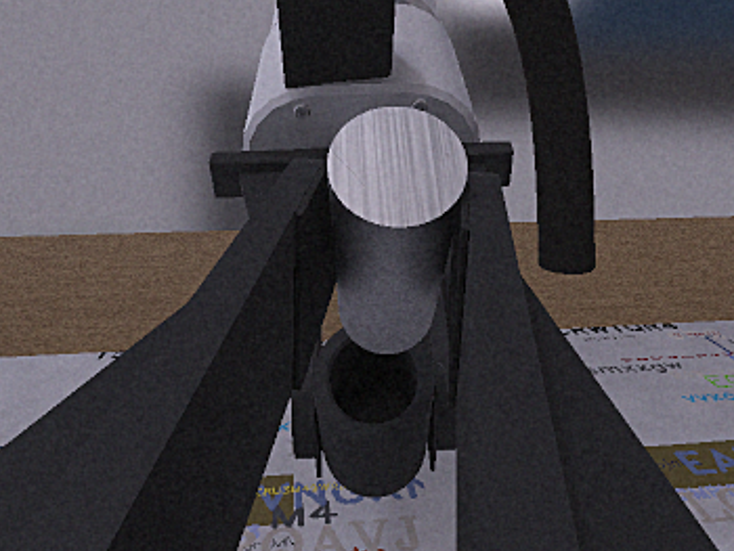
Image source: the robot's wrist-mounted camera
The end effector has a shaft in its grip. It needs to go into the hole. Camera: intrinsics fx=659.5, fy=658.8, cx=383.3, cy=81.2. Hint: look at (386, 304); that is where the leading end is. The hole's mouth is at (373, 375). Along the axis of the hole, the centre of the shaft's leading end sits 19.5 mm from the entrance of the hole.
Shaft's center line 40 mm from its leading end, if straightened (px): (388, 134)
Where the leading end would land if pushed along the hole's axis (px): (385, 359)
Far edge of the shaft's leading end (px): (386, 259)
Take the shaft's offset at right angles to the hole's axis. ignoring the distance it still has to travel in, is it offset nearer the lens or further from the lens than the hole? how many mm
further from the lens, 2.9 mm
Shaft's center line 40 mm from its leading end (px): (396, 179)
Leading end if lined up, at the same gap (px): (372, 321)
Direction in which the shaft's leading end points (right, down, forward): [-0.02, 0.62, 0.78]
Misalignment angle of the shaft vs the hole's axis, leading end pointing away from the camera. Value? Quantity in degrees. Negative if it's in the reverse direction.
9
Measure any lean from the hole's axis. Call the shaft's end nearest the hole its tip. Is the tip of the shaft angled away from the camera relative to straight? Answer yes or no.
yes
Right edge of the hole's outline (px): (418, 375)
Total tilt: 9°
